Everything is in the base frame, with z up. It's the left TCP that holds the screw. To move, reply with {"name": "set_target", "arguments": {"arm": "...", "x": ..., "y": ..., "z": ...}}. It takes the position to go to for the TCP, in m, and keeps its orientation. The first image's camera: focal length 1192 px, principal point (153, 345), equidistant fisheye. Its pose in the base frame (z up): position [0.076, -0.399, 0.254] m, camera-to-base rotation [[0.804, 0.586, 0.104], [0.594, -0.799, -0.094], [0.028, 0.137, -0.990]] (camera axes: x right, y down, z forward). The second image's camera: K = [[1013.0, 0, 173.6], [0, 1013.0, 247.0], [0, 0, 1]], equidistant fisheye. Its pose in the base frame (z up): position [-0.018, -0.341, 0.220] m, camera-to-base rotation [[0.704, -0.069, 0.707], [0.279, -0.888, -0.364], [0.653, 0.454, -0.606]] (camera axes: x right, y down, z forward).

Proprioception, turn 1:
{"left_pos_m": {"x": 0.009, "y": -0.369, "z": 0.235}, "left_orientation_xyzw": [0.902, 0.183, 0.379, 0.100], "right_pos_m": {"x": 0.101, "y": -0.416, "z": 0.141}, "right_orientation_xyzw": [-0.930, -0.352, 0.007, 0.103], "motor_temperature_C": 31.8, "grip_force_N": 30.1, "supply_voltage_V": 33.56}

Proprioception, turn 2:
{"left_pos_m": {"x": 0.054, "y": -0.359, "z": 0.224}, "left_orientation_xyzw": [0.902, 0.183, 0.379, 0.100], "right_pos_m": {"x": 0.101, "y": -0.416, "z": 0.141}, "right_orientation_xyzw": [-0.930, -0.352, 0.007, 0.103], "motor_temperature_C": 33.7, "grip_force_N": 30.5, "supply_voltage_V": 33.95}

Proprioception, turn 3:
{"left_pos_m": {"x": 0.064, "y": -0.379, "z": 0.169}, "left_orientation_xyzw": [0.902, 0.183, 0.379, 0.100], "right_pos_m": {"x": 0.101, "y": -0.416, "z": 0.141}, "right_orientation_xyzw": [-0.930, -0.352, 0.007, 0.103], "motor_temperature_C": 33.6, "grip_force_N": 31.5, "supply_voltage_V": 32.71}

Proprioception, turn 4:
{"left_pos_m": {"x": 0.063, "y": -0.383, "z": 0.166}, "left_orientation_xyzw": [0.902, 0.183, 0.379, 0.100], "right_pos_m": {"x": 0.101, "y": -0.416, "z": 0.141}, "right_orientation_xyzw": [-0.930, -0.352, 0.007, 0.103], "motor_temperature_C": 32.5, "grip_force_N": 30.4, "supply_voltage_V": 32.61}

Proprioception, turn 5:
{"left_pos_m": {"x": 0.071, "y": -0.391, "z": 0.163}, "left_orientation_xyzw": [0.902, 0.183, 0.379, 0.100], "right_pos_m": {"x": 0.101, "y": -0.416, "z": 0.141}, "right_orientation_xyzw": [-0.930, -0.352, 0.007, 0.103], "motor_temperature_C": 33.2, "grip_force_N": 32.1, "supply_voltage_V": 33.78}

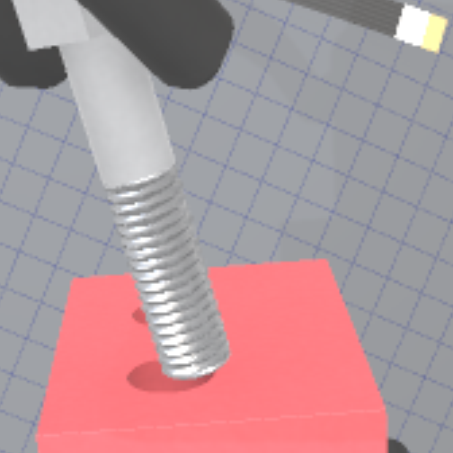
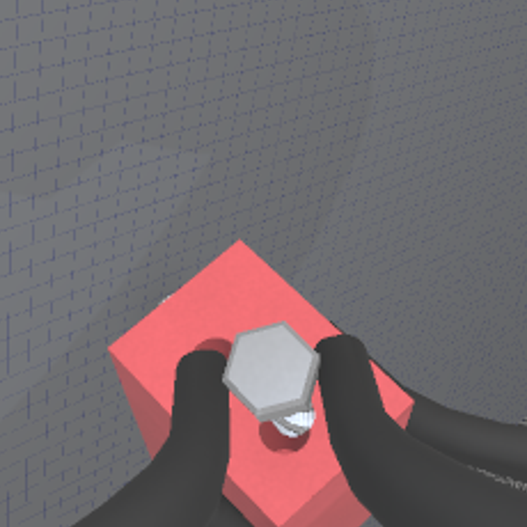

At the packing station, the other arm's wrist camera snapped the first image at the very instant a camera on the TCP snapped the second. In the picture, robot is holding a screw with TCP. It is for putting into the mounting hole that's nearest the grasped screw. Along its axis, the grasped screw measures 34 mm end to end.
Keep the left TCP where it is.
{"name": "set_target", "arguments": {"arm": "left", "x": 0.071, "y": -0.391, "z": 0.163}}
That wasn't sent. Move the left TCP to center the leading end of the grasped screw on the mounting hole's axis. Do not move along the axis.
{"name": "set_target", "arguments": {"arm": "left", "x": 0.069, "y": -0.393, "z": 0.163}}
